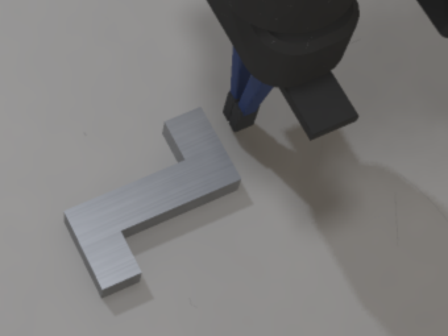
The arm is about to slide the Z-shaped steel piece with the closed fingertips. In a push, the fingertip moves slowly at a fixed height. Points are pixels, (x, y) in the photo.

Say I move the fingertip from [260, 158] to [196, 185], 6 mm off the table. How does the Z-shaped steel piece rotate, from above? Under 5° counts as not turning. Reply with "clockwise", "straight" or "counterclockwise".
straight
